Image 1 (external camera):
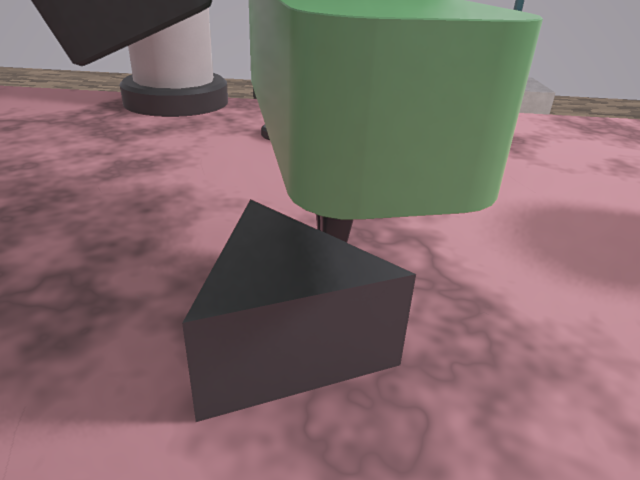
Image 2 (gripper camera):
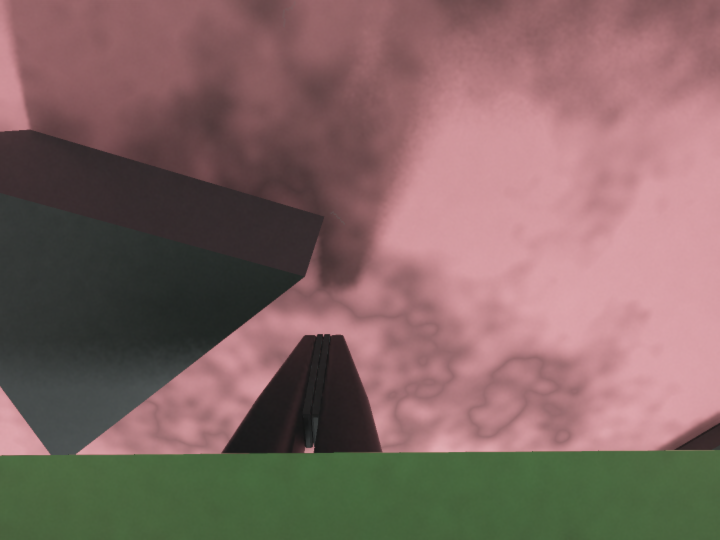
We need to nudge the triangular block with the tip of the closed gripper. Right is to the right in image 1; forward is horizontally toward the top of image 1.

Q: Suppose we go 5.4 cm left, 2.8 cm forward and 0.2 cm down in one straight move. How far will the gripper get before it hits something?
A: All the way
